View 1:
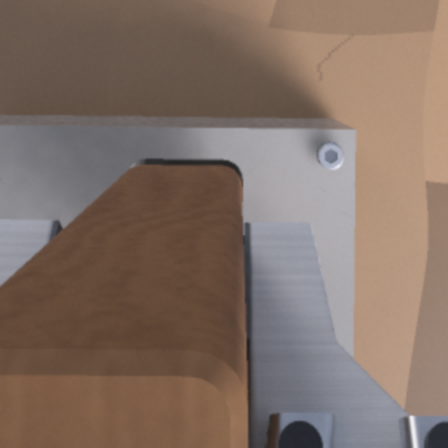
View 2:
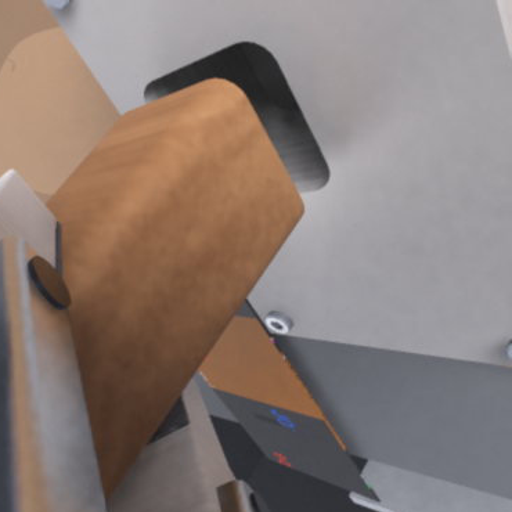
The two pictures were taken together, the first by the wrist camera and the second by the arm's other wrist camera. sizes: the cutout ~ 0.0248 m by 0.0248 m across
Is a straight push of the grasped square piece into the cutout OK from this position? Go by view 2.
Yes. It's lined up and straight, so push it straight in.
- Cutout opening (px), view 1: [184, 217]
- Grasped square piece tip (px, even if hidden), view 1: [181, 224]
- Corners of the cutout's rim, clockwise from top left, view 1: [126, 158], [243, 159], [241, 276], [124, 275]
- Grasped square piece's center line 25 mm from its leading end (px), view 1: [166, 264]
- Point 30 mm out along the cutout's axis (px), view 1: [167, 263]
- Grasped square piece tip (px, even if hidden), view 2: [211, 161]
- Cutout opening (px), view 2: [230, 135]
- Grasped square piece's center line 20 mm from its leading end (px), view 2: [135, 258]
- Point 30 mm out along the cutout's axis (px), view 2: [118, 280]
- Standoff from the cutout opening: 5.7 mm
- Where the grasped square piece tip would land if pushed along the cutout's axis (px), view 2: [230, 135]
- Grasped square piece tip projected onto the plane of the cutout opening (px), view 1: [184, 217]
